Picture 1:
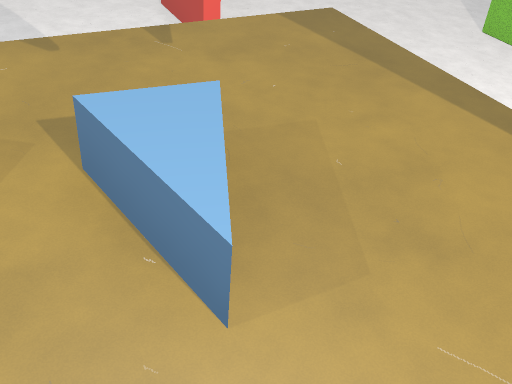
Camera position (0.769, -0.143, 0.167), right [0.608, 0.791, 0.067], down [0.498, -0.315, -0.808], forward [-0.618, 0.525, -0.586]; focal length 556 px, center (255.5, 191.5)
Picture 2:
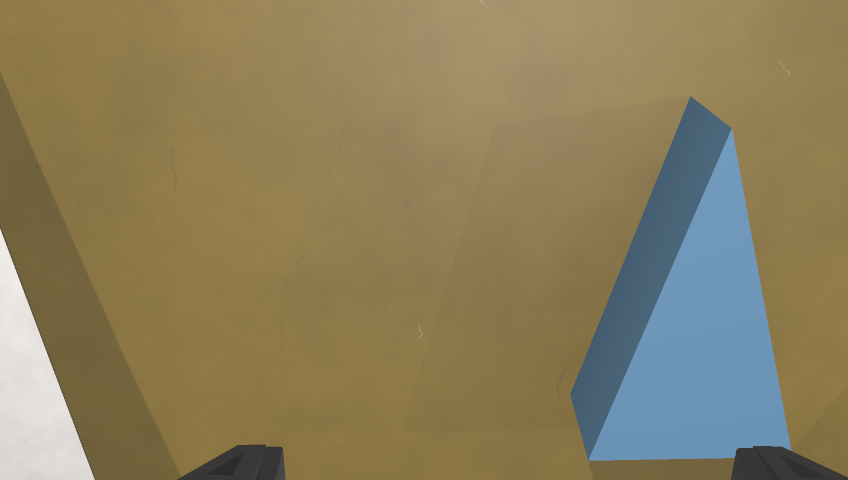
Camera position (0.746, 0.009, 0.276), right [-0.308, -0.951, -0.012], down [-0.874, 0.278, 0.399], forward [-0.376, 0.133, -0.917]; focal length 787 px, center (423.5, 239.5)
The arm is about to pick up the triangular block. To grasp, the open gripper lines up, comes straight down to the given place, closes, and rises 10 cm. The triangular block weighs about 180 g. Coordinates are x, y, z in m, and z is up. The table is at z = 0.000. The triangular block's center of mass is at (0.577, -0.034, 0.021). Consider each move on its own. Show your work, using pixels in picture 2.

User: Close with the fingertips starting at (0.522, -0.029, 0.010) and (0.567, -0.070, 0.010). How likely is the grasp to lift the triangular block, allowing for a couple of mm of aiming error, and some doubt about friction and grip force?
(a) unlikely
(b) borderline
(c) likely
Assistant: Open fingertips: (689, 433) and (774, 315)
Their height above the table: 0.010 m
Way in: clear.
The fingers overlap it by 0.032 m from their tips.
They meet a corner or a slope.
That's too steep for friction to hold.
Answer: a

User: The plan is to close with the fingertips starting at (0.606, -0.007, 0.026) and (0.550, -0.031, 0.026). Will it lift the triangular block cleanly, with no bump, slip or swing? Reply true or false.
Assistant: Open fingertips: (598, 290) and (692, 399)
Their height above the table: 0.026 m
Way in: a finger hits the triangular block at (703, 433).
Answer: false

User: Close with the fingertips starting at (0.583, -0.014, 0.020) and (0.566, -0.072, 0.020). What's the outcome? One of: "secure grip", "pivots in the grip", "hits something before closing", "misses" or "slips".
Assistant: Open fingertips: (626, 330) and (791, 328)
Their height above the table: 0.020 m
Way in: a finger hits the triangular block at (635, 355).
Answer: hits something before closing
